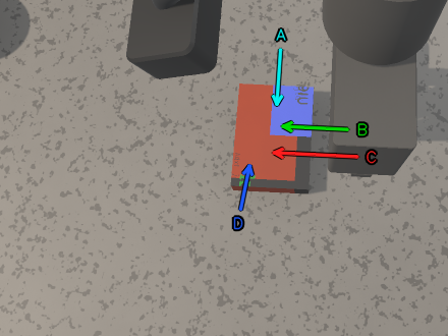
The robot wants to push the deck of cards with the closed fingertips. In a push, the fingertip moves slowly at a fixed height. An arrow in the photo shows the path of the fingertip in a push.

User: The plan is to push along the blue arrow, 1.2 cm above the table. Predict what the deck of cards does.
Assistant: It slides, and turns clockwise by about 10° (seen from above).
